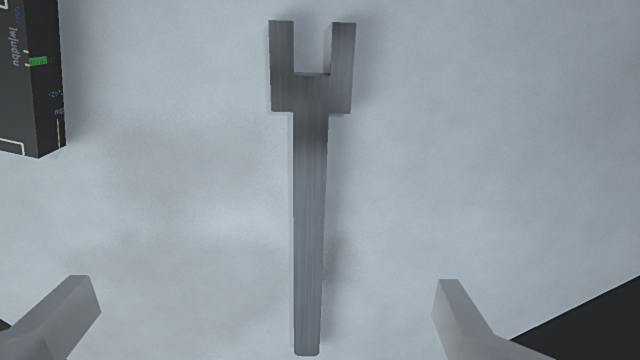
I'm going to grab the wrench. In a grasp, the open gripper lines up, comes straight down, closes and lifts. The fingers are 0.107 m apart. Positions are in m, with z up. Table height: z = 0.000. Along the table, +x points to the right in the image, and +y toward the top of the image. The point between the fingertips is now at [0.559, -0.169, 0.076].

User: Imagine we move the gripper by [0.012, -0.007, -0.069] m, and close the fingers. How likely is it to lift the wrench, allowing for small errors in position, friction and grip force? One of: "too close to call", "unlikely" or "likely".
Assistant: too close to call

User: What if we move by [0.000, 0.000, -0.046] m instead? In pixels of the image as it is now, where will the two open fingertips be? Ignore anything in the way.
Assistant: [158, 219] and [402, 221]

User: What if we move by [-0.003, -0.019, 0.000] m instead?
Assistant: [101, 338] and [416, 342]
